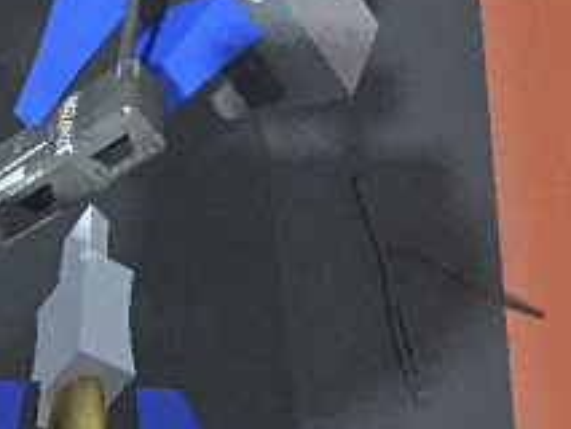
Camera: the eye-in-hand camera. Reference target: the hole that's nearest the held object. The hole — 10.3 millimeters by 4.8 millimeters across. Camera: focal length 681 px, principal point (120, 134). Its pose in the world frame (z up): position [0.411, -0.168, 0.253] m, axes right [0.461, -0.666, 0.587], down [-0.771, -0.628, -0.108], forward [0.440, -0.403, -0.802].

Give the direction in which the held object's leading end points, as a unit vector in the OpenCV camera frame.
[0.00, -0.50, 0.87]
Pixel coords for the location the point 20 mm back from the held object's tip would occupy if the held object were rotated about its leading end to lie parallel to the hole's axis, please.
(77, 314)
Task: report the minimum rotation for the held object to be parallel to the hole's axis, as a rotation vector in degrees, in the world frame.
[1, -6, 2]
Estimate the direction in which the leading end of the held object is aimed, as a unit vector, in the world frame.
[0.76, -0.04, -0.64]
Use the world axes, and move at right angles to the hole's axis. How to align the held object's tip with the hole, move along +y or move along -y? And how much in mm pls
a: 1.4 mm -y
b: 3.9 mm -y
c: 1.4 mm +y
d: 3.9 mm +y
b
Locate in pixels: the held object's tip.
(88, 226)
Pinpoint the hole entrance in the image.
(115, 153)
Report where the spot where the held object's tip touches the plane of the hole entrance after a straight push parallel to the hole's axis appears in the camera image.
(99, 144)
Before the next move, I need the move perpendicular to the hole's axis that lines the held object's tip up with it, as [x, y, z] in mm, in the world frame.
[0.7, -3.9, 1.0]
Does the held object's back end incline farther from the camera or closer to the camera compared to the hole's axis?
closer
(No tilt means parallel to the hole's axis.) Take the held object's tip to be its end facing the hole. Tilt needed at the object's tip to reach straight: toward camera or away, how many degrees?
Toward, 6°
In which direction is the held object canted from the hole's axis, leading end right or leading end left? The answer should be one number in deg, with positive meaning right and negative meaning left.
-2
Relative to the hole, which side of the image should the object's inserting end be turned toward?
Right
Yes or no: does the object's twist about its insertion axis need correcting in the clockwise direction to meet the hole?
Yes
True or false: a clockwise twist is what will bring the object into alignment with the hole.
True
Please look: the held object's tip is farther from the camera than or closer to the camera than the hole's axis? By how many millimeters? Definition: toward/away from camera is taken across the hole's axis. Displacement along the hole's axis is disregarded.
1.8 mm closer
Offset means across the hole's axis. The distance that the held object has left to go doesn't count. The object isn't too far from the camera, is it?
No, it isn't.
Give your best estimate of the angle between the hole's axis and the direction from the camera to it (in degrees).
37
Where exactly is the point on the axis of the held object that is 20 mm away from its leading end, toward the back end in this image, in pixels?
(83, 305)
